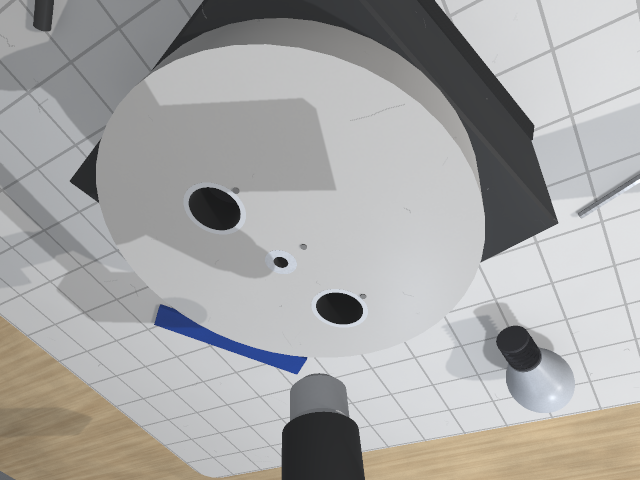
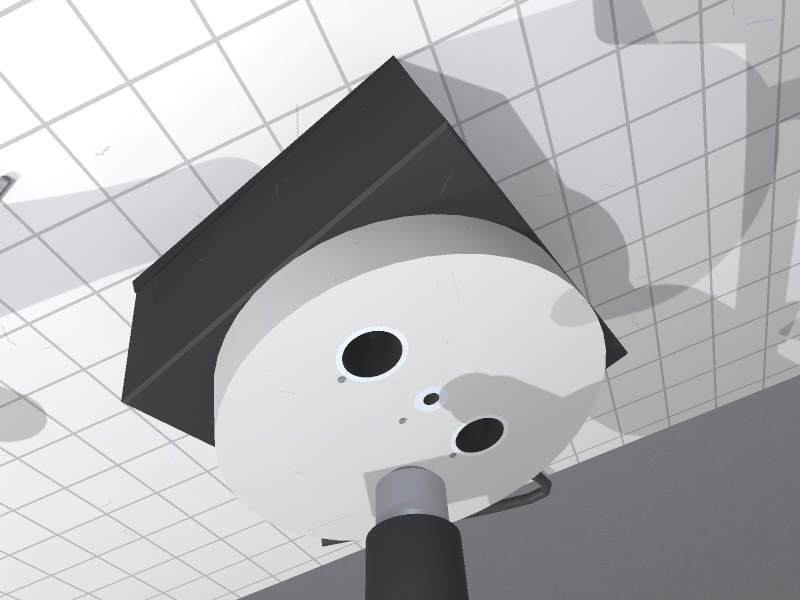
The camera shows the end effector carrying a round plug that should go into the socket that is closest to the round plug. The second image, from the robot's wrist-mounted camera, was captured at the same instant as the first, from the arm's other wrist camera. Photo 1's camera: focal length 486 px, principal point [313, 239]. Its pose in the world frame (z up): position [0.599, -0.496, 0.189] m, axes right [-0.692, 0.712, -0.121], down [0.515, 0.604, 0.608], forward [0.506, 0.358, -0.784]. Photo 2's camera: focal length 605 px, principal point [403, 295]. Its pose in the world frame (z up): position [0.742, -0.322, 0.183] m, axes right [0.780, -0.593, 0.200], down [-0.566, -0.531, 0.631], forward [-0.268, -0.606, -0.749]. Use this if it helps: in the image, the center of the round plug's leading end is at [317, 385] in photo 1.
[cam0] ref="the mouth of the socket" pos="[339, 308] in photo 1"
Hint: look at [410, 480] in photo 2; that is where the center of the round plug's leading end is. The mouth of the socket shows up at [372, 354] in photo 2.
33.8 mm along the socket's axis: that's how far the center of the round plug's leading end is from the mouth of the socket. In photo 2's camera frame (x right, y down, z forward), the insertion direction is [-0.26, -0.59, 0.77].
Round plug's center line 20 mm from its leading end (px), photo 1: [321, 457]
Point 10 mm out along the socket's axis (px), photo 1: [335, 332]
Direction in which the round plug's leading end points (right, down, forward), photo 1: [-0.04, -0.62, 0.78]
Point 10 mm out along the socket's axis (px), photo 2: [381, 382]
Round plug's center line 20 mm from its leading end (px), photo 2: [415, 569]
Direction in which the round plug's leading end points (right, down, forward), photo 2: [-0.04, -0.62, 0.78]
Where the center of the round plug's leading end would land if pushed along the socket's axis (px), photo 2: [375, 374]
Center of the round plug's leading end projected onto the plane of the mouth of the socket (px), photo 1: [335, 294]
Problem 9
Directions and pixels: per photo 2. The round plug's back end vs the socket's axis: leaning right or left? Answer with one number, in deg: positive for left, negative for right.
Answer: 12
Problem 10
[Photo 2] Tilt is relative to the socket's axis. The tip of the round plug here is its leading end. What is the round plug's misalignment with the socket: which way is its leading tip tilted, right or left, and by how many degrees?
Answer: Right, 12 degrees
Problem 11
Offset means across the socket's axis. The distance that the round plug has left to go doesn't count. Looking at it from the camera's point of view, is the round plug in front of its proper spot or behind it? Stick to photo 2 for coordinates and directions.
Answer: behind
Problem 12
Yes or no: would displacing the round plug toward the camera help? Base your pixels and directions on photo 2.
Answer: Yes
